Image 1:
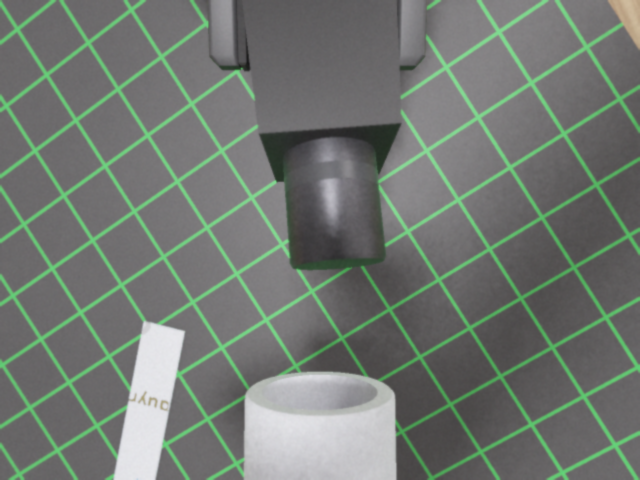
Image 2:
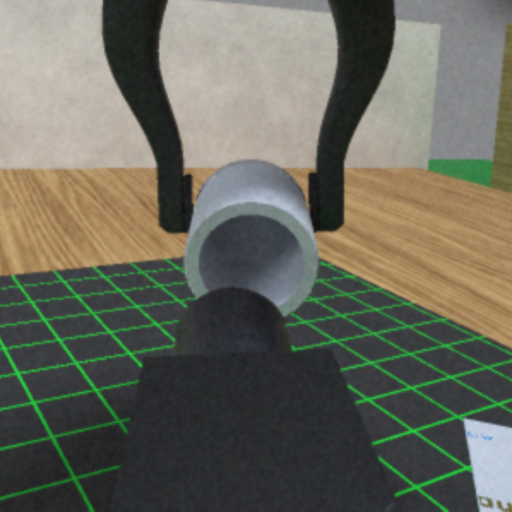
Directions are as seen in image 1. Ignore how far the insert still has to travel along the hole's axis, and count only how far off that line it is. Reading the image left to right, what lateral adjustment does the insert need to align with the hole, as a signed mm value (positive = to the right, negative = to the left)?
-3.9 mm

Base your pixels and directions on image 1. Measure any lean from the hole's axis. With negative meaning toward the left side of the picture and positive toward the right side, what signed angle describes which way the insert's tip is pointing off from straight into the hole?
+5°

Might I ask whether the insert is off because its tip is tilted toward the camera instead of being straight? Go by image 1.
Yes

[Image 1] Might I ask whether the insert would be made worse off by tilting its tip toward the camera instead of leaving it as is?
Yes

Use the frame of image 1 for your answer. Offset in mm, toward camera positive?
-1.4 mm

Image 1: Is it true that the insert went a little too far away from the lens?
Yes
